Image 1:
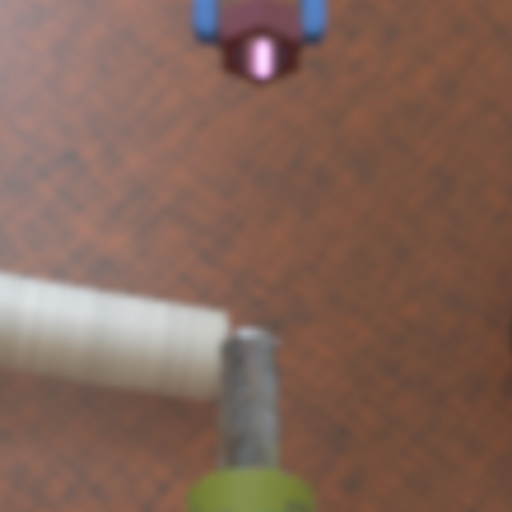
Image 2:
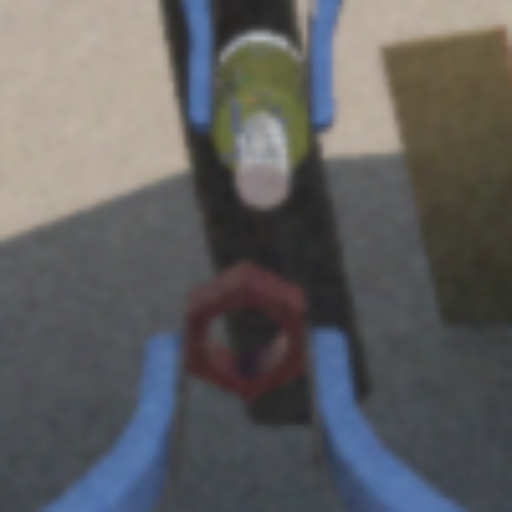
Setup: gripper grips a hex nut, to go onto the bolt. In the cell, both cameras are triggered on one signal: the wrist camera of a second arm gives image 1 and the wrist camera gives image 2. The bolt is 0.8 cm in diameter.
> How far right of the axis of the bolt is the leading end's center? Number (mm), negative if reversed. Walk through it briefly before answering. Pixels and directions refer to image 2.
Leading end at x=246, y=318, bolt at x=263, y=185
Gap along the axis ≈ 51.5 mm
Pushed straight on, it lands at x=246, y=166
Its miss has a component of 16.3 px left
Scale that way ≈ 6.81 px/mm
Offset = 16.3 / 6.81 = 2.4 mm
Answer: -2.4
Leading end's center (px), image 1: x=260, y=56
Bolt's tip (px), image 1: x=248, y=344
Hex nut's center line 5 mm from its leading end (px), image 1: x=260, y=34
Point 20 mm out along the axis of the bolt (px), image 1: x=247, y=227
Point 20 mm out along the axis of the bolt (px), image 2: x=264, y=237
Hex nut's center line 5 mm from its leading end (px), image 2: x=245, y=336
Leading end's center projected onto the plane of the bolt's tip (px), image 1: x=266, y=332
